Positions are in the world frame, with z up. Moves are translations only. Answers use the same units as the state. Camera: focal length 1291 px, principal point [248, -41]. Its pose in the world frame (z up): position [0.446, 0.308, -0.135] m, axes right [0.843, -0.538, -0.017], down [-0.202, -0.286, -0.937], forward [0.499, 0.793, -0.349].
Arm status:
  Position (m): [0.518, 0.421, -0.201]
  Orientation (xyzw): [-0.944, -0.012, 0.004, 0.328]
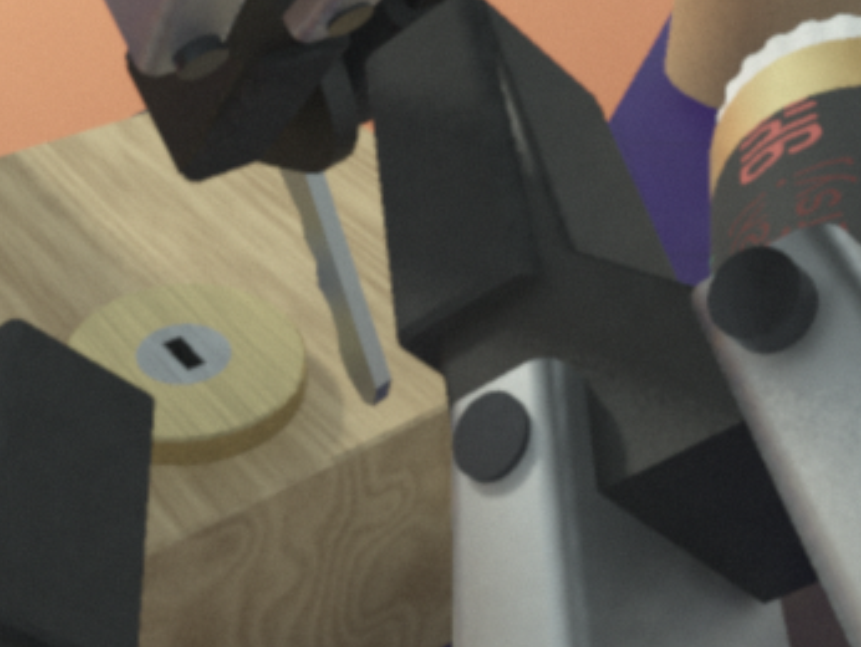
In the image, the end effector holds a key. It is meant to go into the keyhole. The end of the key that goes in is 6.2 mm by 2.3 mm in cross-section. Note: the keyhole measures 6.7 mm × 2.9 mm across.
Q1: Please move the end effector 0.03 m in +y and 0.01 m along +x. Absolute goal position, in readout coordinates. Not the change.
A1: [0.528, 0.451, -0.201]
